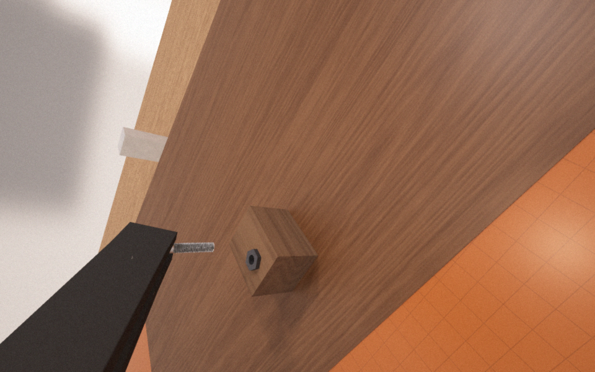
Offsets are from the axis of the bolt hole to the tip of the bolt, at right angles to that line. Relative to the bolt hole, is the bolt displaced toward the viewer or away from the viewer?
Away from the viewer
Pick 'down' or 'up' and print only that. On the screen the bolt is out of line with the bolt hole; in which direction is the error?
up
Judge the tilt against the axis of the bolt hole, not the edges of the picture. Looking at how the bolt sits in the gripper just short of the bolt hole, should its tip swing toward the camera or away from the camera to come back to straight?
Its tip should swing 8.1° away from the camera.
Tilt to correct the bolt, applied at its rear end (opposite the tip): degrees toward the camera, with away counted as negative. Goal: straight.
8.1°
